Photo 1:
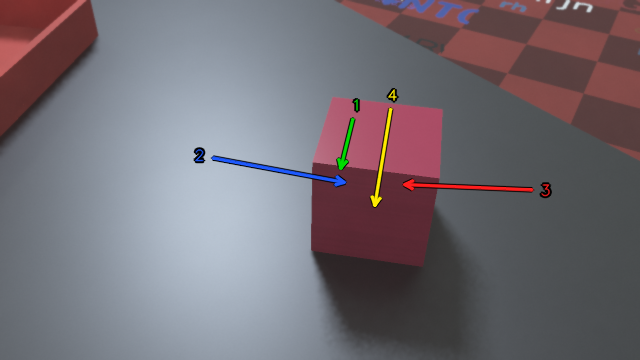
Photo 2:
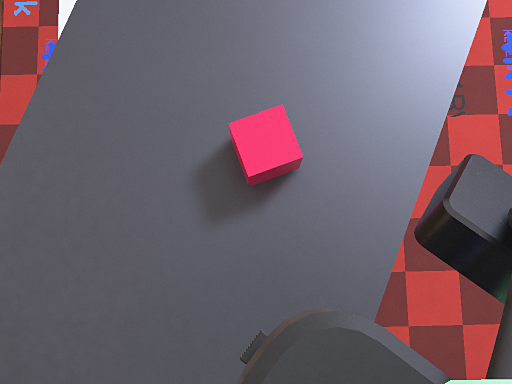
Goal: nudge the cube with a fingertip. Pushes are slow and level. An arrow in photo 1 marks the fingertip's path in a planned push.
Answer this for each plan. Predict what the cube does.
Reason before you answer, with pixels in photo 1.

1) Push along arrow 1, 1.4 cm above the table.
Center of mass: (376, 179)
Path: (352, 119) to (340, 168)
Looking along the push, its line passes 1.4 cm right of the center of mass.
Pushing on the right turns it counterclockwise.
Answer: It slides, and turns counterclockwise by about 35° (seen from above).
